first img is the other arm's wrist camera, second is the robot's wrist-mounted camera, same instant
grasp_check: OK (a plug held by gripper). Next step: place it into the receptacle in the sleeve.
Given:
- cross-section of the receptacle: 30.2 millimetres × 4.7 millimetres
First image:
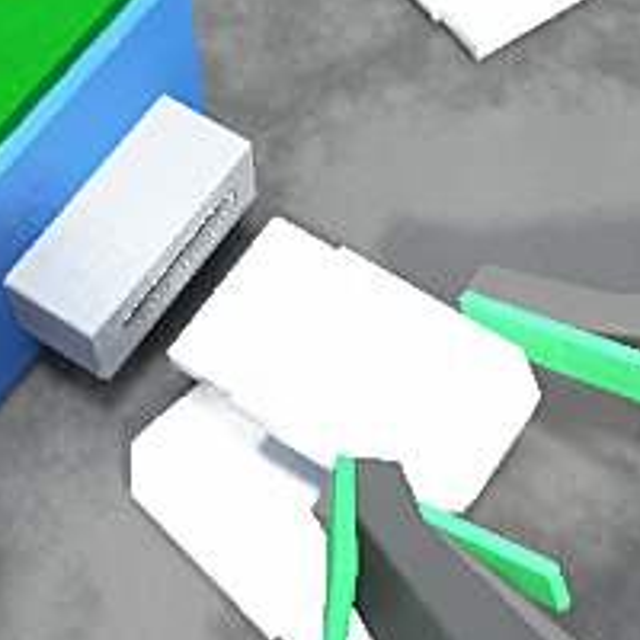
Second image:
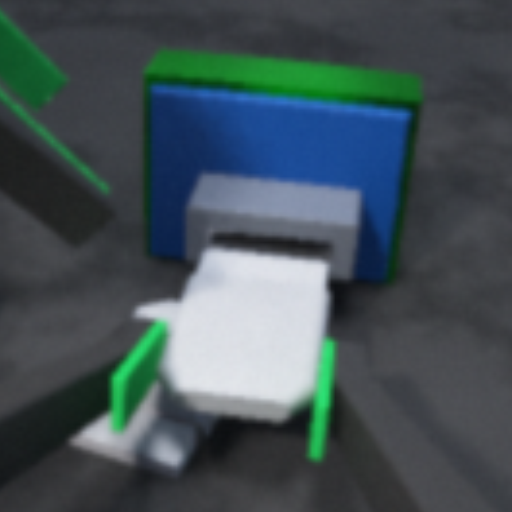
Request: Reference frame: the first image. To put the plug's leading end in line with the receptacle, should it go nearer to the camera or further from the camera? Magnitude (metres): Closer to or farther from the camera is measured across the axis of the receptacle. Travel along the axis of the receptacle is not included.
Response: 0.0001 m further

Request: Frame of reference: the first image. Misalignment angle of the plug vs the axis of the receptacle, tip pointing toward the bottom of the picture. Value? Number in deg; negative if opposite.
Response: 0

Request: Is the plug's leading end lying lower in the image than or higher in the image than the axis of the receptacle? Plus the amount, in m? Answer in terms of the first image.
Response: 0.0000 m

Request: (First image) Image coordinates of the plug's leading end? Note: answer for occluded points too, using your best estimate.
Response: (223, 288)

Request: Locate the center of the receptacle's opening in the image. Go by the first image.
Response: (179, 262)

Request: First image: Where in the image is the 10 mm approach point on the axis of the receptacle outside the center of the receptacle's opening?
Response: (230, 292)

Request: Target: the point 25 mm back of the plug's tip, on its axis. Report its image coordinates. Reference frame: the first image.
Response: (355, 366)

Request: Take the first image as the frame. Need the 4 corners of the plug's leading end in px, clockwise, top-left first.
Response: (275, 214), (276, 227), (169, 363), (166, 352)

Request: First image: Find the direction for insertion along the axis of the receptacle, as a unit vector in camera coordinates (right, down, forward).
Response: [-0.82, -0.49, 0.28]

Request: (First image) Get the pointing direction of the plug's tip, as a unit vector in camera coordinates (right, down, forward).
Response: [-0.82, -0.49, 0.29]

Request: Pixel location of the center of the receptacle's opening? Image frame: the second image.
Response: (270, 244)

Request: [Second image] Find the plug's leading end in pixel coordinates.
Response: (265, 262)

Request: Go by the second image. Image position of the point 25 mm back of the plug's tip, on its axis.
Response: (250, 324)

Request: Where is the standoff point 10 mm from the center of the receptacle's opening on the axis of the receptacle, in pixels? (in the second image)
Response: (264, 266)

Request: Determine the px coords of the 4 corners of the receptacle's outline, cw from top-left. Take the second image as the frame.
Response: (210, 229), (331, 243), (329, 259), (210, 245)

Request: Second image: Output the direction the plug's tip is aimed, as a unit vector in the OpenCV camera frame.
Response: [0.08, -0.54, 0.84]

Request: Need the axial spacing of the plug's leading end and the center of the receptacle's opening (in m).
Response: 0.0086

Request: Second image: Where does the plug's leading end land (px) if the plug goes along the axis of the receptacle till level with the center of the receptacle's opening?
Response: (270, 244)

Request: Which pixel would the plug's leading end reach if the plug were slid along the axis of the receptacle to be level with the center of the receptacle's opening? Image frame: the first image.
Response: (179, 262)
